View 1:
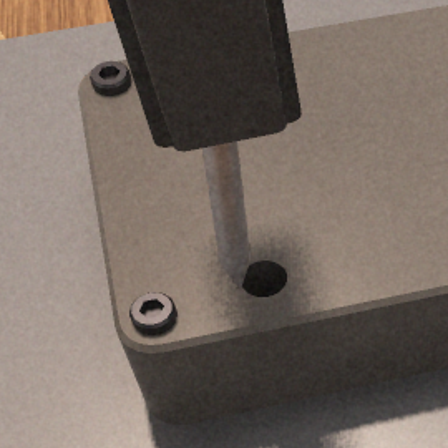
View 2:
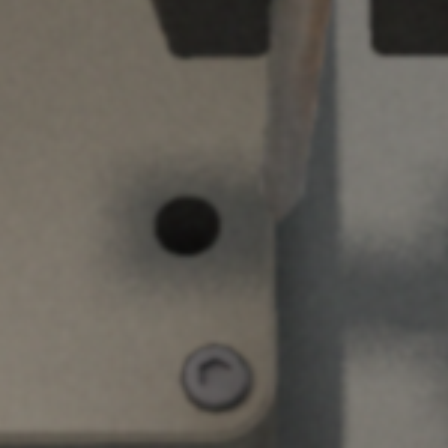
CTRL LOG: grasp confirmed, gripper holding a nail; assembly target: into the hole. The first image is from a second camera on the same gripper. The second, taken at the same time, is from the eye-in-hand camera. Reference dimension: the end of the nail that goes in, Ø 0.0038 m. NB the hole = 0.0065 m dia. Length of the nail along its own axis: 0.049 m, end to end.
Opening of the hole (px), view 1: (263, 278)
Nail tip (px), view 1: (238, 287)
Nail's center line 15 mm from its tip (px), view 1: (227, 206)
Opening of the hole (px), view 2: (187, 225)
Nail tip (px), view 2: (278, 218)
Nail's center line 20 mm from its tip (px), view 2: (292, 99)
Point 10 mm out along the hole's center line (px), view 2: (181, 179)
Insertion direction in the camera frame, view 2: [0.01, 0.40, 0.92]
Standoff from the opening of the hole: 9 mm
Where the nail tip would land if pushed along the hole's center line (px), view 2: (277, 260)
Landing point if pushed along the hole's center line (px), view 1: (249, 332)
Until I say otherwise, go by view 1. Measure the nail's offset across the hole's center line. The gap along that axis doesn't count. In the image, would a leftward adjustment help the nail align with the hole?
No
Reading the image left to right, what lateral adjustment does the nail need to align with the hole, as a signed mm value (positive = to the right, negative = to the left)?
+3 mm
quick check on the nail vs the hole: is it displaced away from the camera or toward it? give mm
toward the camera, 9 mm
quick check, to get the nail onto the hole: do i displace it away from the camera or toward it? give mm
away from the camera, 9 mm
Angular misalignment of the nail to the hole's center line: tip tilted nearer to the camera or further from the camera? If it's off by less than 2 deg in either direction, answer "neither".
Further
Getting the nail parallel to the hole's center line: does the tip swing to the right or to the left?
Right
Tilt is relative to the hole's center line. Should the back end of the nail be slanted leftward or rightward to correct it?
It should be slanted leftward.
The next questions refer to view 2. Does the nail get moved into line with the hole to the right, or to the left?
left
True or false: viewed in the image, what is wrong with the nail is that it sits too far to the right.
True
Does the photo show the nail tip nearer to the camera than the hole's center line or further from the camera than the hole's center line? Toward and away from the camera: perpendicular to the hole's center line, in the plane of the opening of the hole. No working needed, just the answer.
Nearer
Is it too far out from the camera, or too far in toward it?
Too far in toward the camera, 4 mm.
